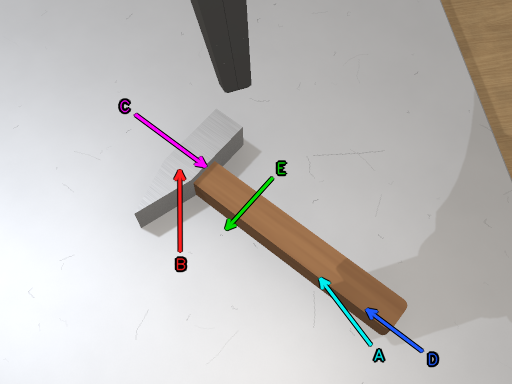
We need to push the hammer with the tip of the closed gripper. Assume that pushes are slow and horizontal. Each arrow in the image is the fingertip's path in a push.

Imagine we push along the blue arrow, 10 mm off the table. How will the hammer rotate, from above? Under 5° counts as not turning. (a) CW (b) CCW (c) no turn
c
